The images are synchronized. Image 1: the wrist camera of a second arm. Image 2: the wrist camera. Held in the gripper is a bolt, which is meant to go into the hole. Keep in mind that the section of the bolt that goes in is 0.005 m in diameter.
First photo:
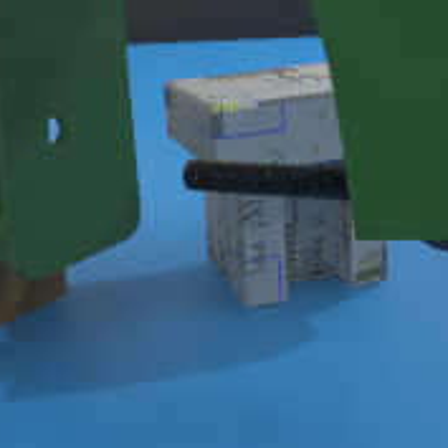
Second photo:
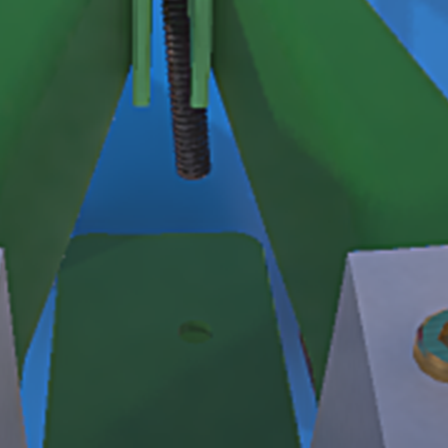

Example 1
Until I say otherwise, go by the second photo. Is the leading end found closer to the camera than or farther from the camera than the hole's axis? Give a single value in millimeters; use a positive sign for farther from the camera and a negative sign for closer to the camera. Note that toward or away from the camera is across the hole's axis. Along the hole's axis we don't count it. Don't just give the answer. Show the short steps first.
The second photo: leading end at (193, 171), hole at (195, 331)
The first photo: leading end at (190, 174), hole at (57, 131)
Let g be the gap along the axis, d the offset away from the second photo's camera, and s the offset to the right in the second photo
s ≈ -1.1 mm
In the second photo it looks 23.1 mm out along the axis: 0.71 g + 0.7 d = 23.1
In the first photo it looks 5.0 mm across the axis (down is positive): 0.98 d + 0.18 s = 5.0
Solving: g = 27.3 mm, d = 5.3 mm
Final answer: 5.3
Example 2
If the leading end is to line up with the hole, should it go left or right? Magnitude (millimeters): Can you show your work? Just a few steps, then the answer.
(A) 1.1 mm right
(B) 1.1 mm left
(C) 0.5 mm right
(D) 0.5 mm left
Leading end at (193, 171), hole at (195, 331)
Gap along the axis ≈ 27.2 mm
Pushed straight in, it lands at (188, 308)
Its miss has a component of 7.3 px left
Scale that way ≈ 6.77 px/mm
Offset = 7.3 / 6.77 = 1.1 mm
Final answer: A
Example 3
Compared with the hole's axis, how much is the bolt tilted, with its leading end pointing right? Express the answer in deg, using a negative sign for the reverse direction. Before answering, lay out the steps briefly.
Leading end at (193, 171)
20 mm back along its center line: (183, 50)
If it were straight, that would be at (197, 49)
The difference has a component of 13.7 px left
At about 7.68 px/mm, that's 13.7 / 7.68 = 1.8 mm
Its rear end leans asin(1.8 / 20) = 5° that way, so its leading end points right
Final answer: 5
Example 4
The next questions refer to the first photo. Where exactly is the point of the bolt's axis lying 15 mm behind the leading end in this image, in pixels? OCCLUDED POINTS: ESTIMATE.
(280, 180)
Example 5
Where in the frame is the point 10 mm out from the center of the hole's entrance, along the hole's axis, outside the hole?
(99, 134)
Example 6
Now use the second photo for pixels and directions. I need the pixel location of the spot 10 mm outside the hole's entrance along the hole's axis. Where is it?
(197, 284)
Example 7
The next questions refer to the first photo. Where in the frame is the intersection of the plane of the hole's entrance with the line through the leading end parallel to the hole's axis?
(63, 160)
